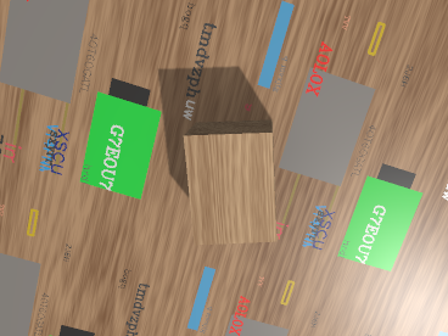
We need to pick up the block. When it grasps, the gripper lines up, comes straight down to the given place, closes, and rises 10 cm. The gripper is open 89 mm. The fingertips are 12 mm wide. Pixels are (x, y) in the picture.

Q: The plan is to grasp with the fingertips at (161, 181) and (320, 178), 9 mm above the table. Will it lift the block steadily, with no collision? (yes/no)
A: yes
